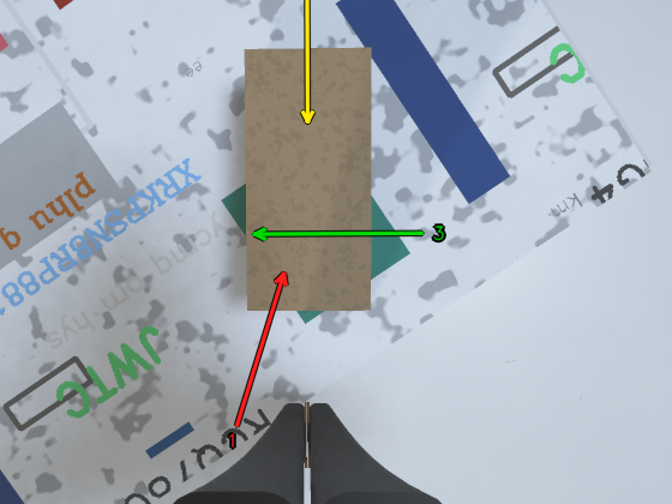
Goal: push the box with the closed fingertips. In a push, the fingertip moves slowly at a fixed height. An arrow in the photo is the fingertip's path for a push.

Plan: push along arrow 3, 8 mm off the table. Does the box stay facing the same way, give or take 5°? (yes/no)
no
